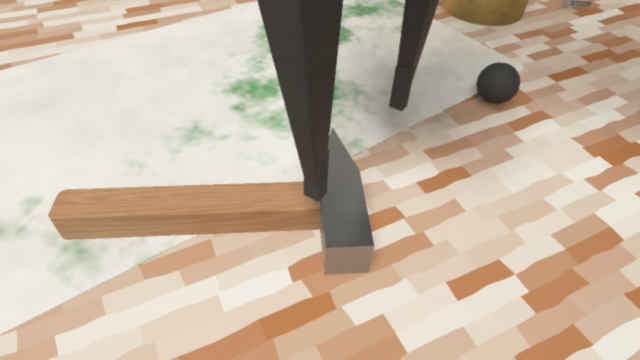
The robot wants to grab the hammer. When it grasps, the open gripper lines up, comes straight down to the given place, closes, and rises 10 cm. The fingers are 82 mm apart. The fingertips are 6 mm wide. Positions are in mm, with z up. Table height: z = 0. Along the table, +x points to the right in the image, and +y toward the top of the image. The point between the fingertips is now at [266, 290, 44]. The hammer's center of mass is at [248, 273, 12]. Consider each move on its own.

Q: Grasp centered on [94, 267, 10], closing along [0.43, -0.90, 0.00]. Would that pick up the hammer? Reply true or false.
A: false

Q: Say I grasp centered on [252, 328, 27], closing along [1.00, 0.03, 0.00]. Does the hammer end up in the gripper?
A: No

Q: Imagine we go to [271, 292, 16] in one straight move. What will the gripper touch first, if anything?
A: The hammer
